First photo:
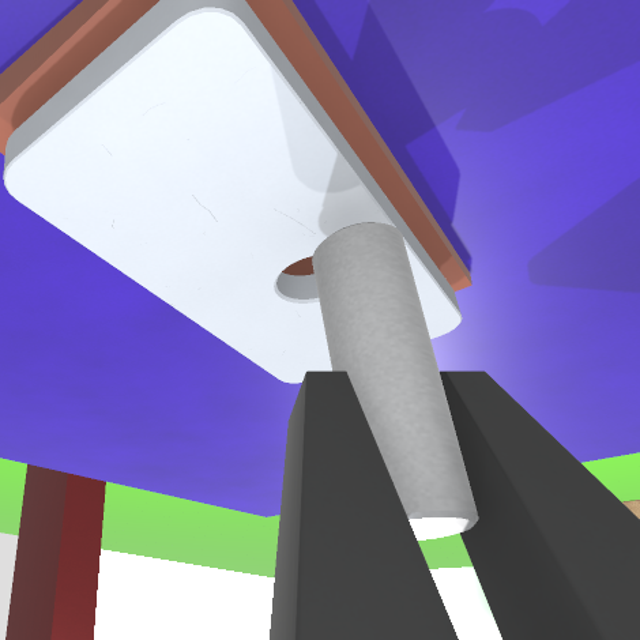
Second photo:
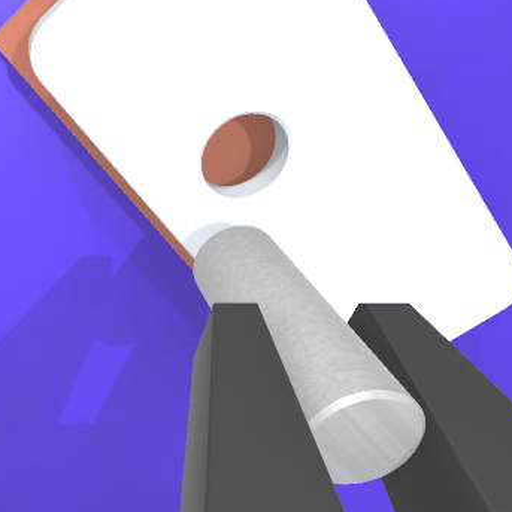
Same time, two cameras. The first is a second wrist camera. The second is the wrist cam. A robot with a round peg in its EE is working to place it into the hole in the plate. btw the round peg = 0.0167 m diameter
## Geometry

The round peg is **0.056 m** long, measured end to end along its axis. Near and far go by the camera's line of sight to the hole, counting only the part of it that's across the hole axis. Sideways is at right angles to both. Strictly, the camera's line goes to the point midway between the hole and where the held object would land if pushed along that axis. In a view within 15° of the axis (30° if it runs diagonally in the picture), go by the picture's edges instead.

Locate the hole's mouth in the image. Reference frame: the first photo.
[315, 280]
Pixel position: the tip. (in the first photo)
[356, 248]
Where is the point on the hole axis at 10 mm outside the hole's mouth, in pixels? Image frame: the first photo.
[322, 317]
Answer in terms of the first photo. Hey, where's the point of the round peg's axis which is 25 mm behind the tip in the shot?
[381, 359]
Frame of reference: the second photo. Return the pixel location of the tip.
[233, 262]
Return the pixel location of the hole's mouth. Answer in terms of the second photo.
[245, 158]
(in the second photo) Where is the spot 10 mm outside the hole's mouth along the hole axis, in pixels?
[263, 174]
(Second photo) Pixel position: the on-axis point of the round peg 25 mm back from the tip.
[278, 325]
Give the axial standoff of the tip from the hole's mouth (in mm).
6.9
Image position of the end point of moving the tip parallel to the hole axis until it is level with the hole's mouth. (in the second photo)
[223, 247]
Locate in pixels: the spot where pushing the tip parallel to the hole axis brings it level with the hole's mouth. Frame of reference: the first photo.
[349, 221]
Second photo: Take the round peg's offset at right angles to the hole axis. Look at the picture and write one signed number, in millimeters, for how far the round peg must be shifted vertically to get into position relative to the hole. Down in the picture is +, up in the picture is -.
-19.2 mm
